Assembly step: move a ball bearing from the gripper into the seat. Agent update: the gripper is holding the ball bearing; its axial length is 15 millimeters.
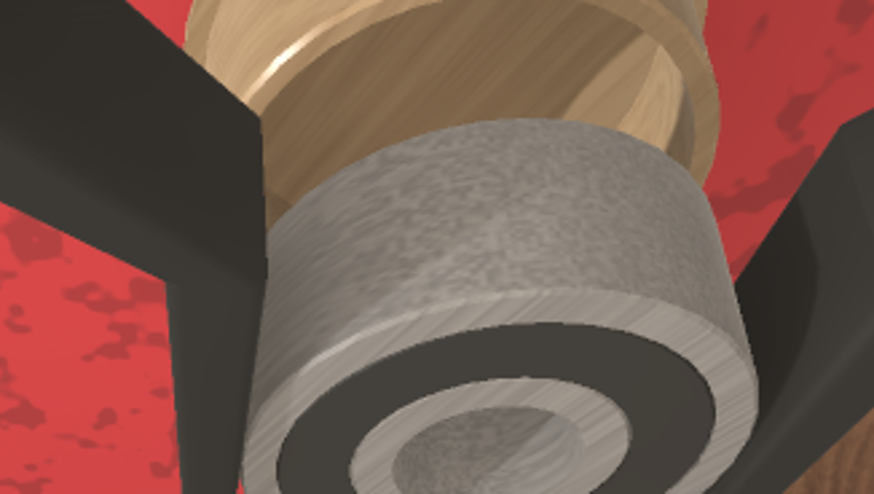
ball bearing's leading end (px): (466, 308)
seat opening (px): (452, 199)
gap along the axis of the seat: 12 mm
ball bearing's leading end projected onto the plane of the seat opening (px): (451, 198)
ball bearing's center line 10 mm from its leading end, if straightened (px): (480, 411)
